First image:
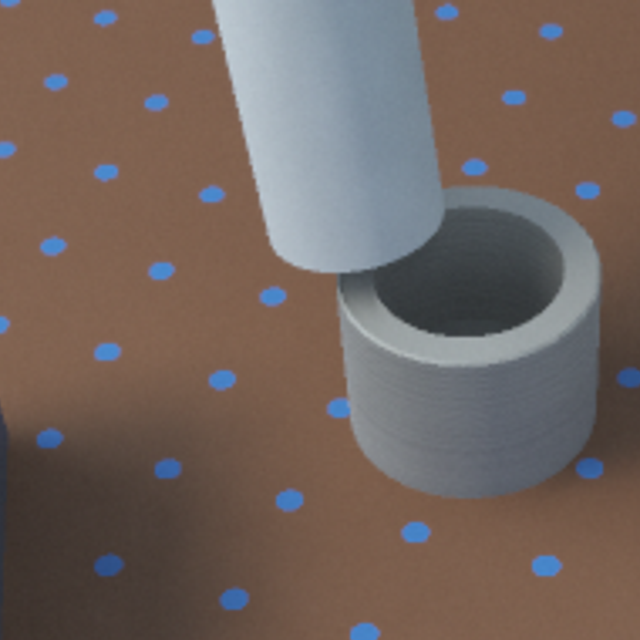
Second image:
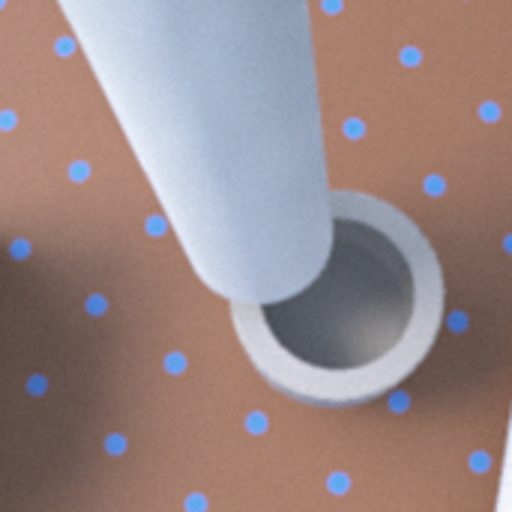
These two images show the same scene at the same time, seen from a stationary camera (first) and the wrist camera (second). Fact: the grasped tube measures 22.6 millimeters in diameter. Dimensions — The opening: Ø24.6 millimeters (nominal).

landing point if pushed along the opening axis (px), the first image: [359, 248]
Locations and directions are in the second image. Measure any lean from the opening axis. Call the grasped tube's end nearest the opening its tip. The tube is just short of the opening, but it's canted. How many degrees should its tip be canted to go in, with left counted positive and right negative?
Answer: +4°
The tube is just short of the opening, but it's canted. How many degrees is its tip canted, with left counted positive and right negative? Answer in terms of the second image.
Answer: -4°
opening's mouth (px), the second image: [337, 293]
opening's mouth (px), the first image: [468, 270]
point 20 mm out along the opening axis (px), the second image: [342, 271]
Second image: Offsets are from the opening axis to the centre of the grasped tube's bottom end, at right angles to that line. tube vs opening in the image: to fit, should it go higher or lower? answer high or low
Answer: low
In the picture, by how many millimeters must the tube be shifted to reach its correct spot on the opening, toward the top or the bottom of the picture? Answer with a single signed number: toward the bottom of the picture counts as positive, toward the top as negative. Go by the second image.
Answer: +8.6 mm
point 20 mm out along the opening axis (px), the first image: [463, 135]
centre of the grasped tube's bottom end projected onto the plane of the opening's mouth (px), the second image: [260, 240]
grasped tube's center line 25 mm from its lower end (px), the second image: [241, 172]
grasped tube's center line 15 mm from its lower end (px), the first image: [334, 111]
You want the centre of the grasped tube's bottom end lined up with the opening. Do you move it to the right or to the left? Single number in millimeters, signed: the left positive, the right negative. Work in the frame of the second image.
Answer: -12.1
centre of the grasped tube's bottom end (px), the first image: [356, 220]
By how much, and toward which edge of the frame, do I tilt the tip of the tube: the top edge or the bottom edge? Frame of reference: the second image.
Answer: 8° toward the top edge
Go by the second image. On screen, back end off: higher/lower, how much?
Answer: Higher, 8°
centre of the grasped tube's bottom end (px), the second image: [259, 234]
